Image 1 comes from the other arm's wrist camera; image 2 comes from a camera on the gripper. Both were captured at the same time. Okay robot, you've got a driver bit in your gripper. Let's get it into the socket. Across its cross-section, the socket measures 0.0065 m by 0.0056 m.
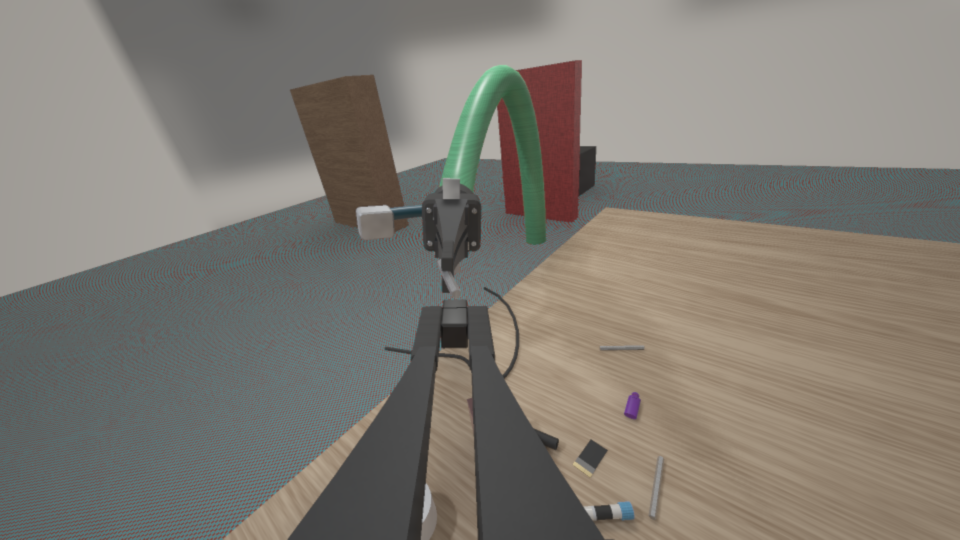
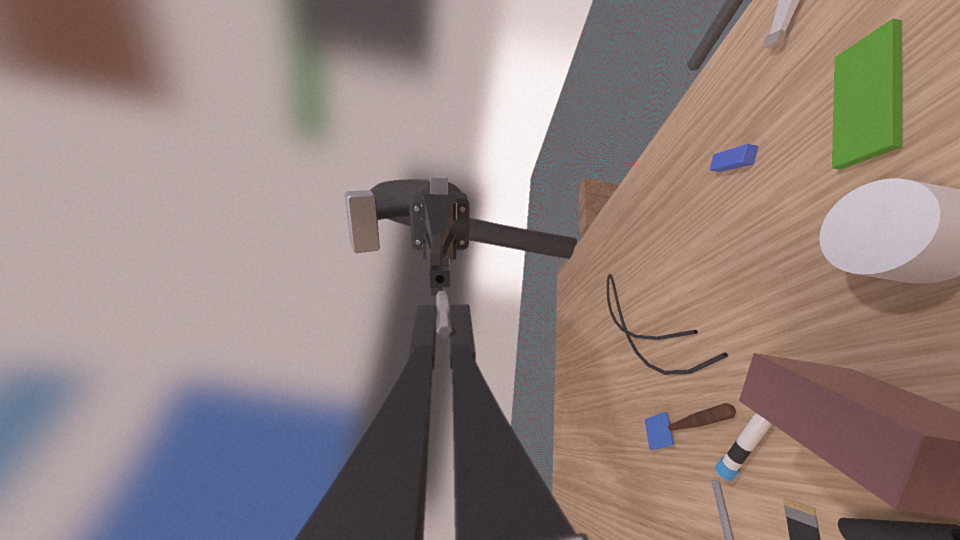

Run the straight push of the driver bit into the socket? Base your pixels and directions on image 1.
Not yet. Swing the driver bit's tail end 12° to the right and 2° toward the viewer, pivoting on its tip. Move the driver bit 1.5 mm toward the viewer. Then push it straight in.
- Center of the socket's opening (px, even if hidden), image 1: (455, 310)
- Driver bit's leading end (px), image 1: (456, 294)
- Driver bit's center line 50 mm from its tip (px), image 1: (442, 266)
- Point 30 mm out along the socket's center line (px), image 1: (456, 286)
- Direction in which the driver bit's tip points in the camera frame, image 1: [0.26, 0.32, -0.91]
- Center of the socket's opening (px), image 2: (440, 279)
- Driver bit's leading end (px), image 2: (441, 295)
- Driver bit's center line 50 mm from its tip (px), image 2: (443, 324)
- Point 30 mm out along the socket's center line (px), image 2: (438, 301)
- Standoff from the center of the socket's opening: 22.2 mm
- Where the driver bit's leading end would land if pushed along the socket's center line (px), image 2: (442, 279)
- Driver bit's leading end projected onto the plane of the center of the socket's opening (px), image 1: (455, 313)

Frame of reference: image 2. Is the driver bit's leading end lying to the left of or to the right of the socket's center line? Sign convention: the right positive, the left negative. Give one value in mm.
1.5

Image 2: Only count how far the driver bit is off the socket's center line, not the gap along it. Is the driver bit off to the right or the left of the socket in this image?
The right

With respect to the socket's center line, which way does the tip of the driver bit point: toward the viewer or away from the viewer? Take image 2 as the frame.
Away

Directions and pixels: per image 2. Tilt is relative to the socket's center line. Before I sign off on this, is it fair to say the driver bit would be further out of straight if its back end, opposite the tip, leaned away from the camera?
No
